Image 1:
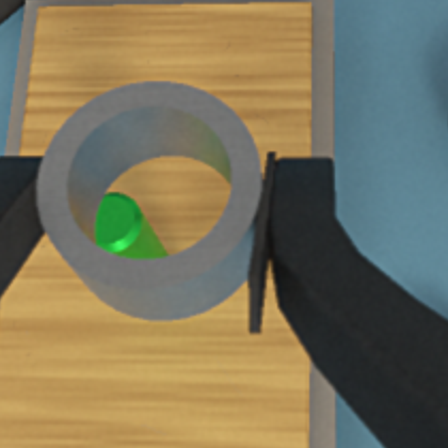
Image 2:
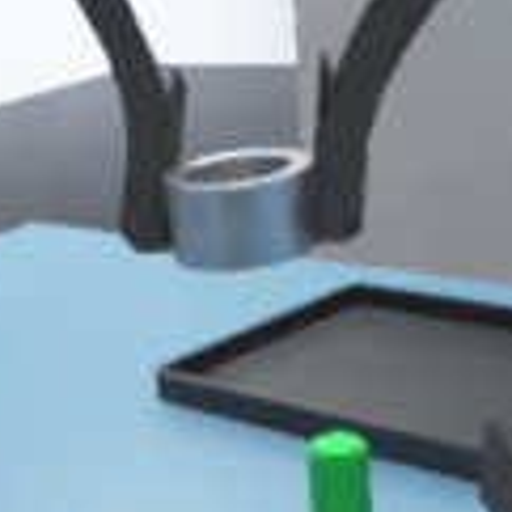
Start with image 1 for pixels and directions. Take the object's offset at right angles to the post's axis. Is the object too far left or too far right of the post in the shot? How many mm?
Right, 14.7 mm
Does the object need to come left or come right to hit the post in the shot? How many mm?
Left, 14.7 mm
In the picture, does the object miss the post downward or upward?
It misses downward in the picture.
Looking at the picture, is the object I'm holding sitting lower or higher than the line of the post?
lower
